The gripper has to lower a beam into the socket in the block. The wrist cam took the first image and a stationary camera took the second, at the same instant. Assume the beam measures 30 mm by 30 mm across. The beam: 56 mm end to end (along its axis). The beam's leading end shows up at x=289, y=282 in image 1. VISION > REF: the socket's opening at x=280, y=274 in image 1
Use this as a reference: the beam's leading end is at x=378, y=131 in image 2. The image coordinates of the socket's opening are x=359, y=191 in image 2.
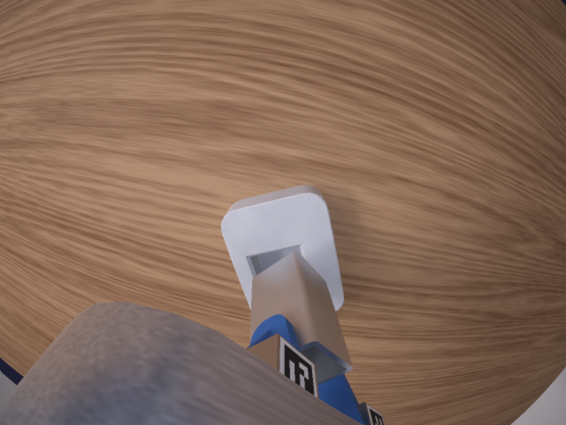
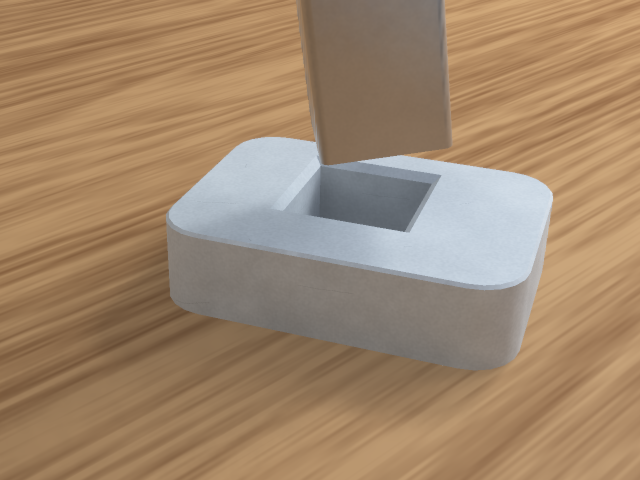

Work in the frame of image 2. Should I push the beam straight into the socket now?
Not yet. Tilt the beam's back end 7.8° right, pivoting on its leading end. Turn it 23.9° clockwise, as seen from its back end. Move the beam 4 mm left and 8 mm away from the camera. Then slide it straight in.
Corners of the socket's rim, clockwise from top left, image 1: x=249, y=258, x=299, y=247, x=309, y=289, x=263, y=298
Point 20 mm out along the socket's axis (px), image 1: x=280, y=293
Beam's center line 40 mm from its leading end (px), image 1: x=298, y=341
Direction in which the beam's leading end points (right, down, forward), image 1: [-0.07, -0.41, 0.91]
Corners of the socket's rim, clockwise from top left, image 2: x=320, y=159, x=432, y=176, x=403, y=227, x=280, y=206
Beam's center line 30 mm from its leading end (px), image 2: x=366, y=6
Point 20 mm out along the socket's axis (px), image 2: x=362, y=116
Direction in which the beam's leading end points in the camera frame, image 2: [0.11, 0.87, 0.48]
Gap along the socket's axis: 20 mm
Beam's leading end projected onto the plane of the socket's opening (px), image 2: x=374, y=206
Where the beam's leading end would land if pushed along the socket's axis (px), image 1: x=289, y=264
